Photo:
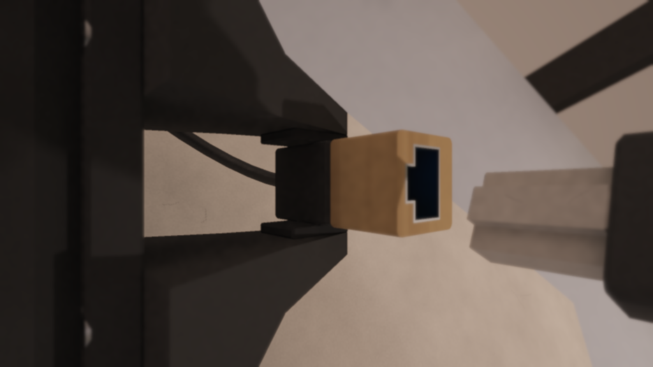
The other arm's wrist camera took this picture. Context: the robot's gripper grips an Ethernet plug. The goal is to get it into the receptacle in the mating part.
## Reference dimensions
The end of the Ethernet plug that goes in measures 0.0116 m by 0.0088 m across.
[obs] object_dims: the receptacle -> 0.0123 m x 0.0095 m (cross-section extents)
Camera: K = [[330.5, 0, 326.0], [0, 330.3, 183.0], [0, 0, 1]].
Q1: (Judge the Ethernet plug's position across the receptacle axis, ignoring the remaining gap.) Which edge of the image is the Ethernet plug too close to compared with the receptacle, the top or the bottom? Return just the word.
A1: bottom

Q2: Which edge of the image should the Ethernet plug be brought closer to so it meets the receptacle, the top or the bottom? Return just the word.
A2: top

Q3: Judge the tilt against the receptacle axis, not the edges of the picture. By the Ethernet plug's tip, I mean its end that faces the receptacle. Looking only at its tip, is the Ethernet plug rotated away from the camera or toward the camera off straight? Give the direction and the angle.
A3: Away from the camera, 1.5°

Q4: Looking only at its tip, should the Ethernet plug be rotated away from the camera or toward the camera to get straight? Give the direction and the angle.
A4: Toward the camera, 1.5°

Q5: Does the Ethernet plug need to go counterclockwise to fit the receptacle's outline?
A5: Yes

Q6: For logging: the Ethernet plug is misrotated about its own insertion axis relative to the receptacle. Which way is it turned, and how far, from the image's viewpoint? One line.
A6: clockwise 25.7 degrees
